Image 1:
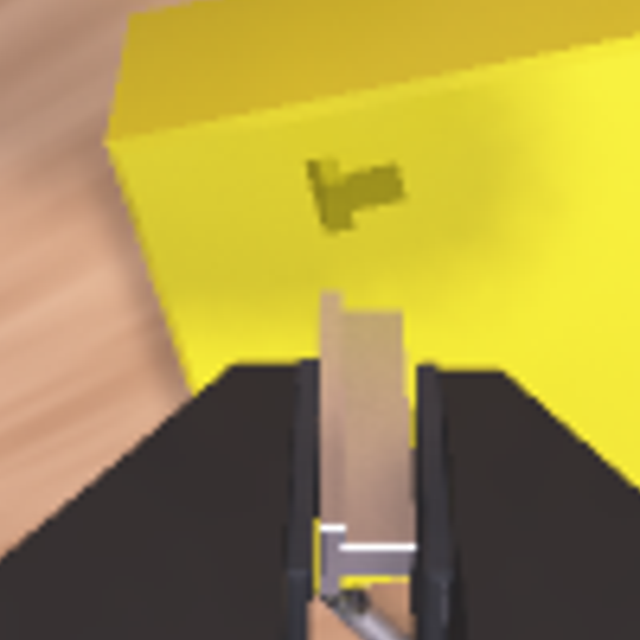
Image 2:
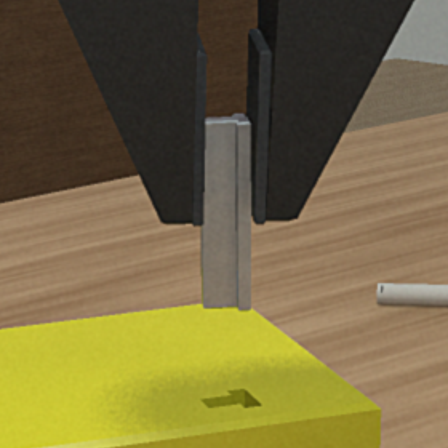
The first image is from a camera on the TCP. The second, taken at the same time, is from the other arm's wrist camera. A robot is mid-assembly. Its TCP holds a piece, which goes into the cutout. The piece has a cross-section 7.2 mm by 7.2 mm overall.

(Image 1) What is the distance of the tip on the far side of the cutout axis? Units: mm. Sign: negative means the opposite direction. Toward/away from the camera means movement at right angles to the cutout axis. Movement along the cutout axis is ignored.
4.3
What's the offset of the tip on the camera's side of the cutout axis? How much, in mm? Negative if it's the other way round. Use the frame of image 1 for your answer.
-4.3
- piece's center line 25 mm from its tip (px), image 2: (224, 147)
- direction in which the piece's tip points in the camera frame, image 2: [0.06, 0.93, 0.36]
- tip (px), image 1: (359, 322)
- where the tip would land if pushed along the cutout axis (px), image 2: (226, 390)
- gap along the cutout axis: 14.3 mm
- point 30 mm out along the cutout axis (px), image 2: (227, 214)
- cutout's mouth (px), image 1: (358, 190)
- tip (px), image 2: (225, 305)
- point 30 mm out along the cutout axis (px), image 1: (365, 400)
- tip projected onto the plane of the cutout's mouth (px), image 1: (356, 229)
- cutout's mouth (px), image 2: (229, 400)
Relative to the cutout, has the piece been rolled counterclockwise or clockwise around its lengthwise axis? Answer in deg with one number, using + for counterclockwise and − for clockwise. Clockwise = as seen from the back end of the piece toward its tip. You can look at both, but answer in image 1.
-14
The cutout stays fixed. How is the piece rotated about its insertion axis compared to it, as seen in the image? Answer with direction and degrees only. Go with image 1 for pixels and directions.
clockwise 14 degrees
